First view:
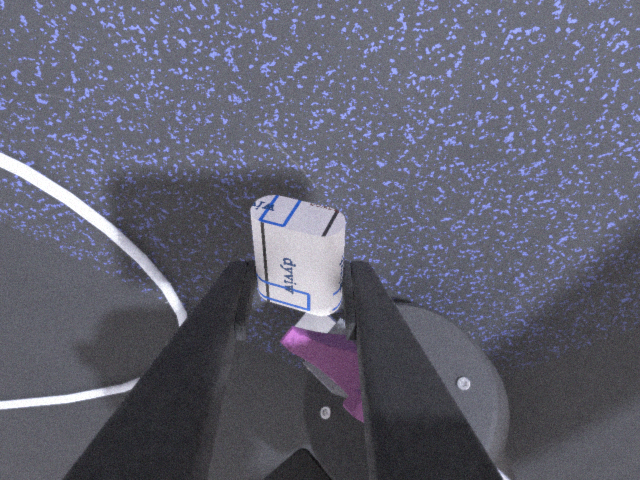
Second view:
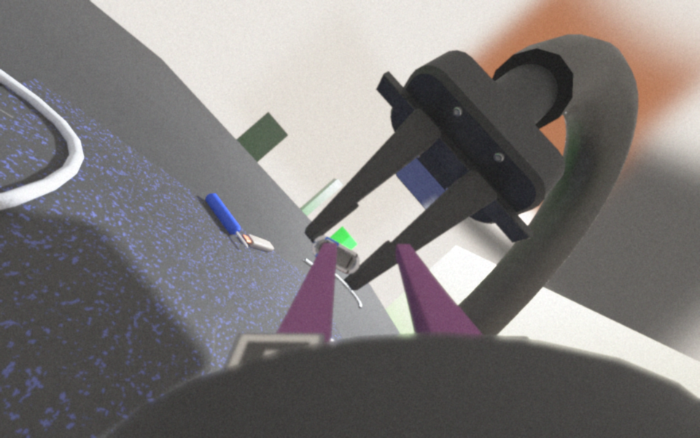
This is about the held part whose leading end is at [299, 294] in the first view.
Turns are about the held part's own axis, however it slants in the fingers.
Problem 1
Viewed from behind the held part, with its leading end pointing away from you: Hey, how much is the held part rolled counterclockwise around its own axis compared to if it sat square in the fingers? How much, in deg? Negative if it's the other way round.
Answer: -20.7

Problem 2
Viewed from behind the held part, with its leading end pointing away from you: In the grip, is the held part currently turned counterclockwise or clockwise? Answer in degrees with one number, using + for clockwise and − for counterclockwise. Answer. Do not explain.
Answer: 20.7

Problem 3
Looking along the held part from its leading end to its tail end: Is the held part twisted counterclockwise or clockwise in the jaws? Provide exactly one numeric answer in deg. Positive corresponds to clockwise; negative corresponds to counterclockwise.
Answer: -20.7

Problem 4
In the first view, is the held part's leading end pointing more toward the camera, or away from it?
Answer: away

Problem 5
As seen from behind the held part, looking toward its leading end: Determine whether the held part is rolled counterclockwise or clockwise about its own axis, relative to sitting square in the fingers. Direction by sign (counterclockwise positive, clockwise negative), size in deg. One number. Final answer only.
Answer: -20.7
